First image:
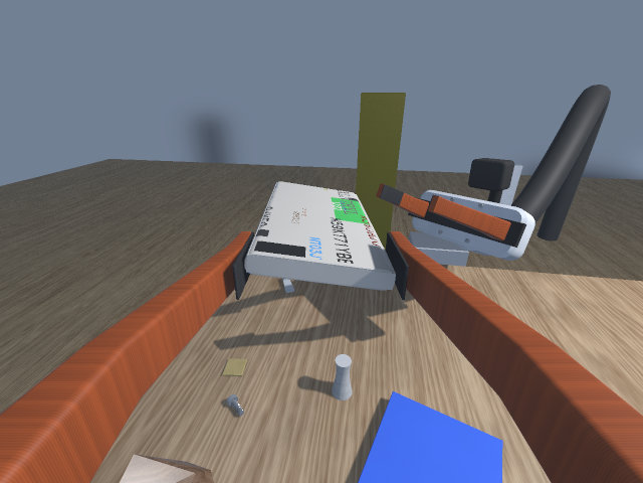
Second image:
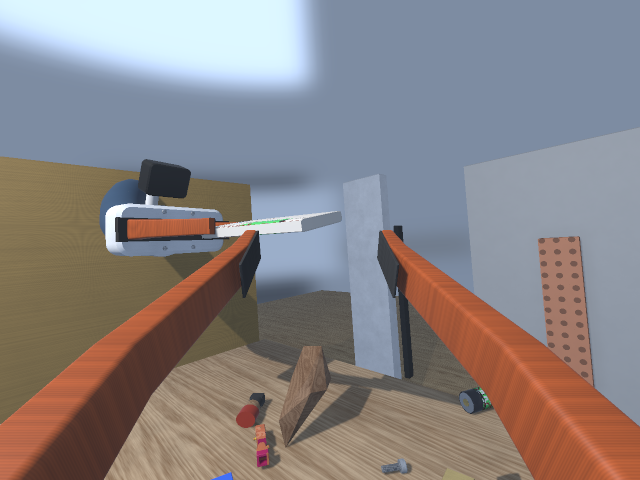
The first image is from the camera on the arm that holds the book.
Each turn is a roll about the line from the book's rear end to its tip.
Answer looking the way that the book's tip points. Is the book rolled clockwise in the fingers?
yes
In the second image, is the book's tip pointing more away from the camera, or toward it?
toward
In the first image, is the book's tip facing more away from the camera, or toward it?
away
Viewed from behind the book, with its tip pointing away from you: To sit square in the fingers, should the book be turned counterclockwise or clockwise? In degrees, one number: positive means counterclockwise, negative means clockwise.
9.4
